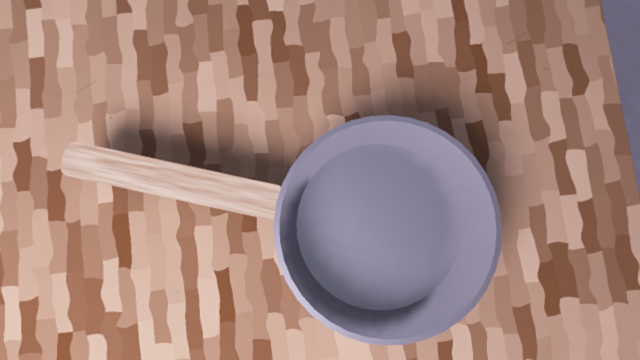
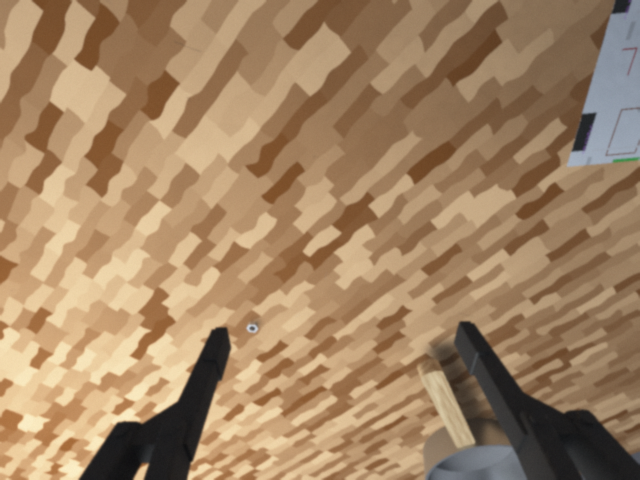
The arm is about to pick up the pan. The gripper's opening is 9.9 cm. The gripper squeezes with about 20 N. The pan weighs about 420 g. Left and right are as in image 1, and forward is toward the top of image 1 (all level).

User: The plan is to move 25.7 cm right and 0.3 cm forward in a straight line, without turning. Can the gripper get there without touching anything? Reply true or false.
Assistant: true
